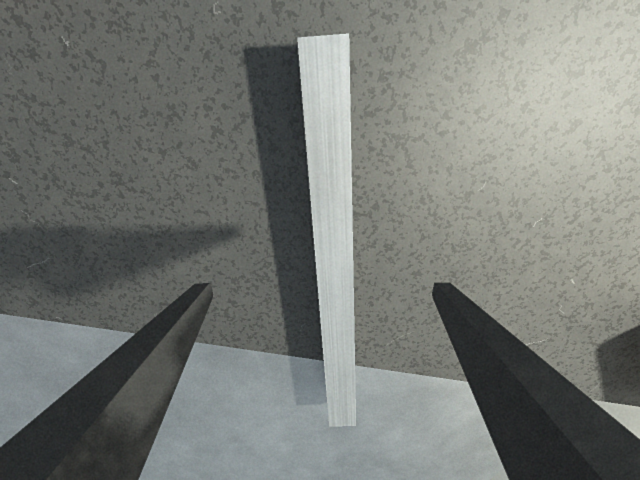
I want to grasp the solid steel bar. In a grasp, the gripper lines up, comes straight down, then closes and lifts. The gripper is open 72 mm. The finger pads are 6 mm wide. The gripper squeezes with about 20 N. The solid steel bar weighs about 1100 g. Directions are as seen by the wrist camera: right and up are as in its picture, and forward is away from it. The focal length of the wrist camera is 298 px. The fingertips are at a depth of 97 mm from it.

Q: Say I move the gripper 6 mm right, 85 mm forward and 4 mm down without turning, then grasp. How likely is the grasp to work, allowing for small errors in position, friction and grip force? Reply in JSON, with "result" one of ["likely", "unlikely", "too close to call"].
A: {"result": "likely"}

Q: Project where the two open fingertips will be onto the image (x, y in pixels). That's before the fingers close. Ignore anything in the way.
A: (273, 271) and (390, 271)

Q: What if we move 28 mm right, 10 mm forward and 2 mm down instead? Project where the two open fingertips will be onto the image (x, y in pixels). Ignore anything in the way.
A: (301, 291) and (501, 290)

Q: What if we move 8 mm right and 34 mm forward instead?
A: (257, 276) and (420, 275)

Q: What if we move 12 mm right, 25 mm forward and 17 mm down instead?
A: (263, 319) and (438, 318)

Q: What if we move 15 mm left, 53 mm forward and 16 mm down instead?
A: (221, 302) and (363, 302)
